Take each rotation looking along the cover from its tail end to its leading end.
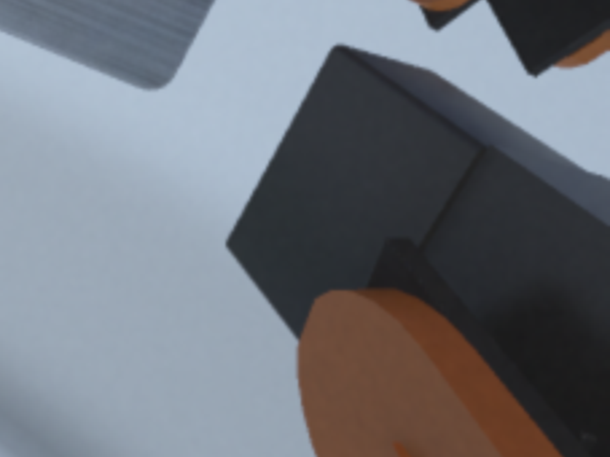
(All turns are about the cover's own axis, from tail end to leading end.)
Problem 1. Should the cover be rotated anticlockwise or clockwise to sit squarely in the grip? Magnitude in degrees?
19 degrees anticlockwise

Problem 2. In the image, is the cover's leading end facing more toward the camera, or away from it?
Away
